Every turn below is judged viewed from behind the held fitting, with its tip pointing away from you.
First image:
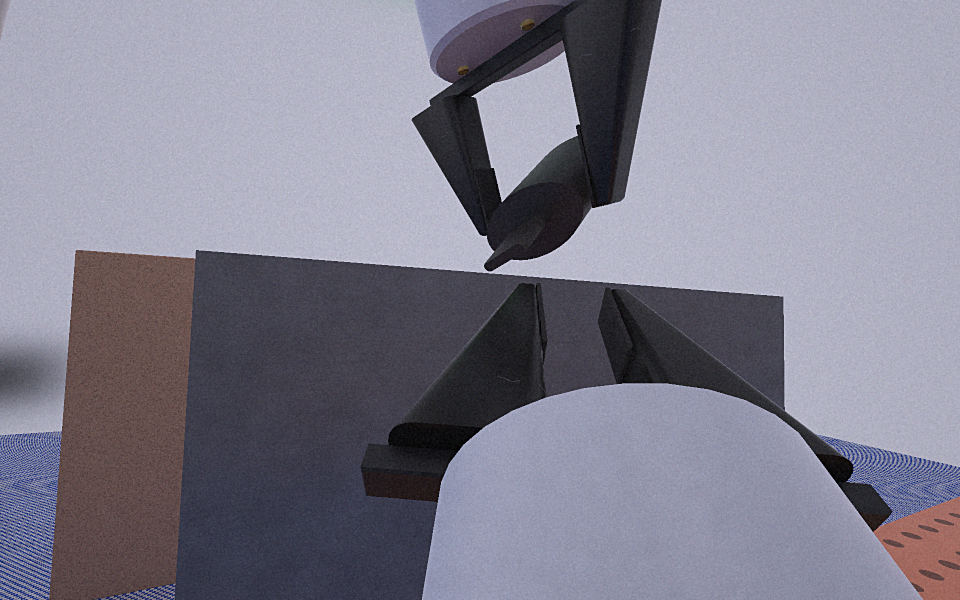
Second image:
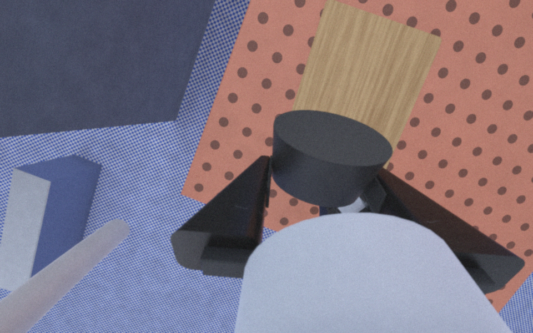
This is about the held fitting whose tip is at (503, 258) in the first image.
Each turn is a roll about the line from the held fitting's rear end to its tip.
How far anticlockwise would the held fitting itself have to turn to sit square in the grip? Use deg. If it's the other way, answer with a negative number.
16
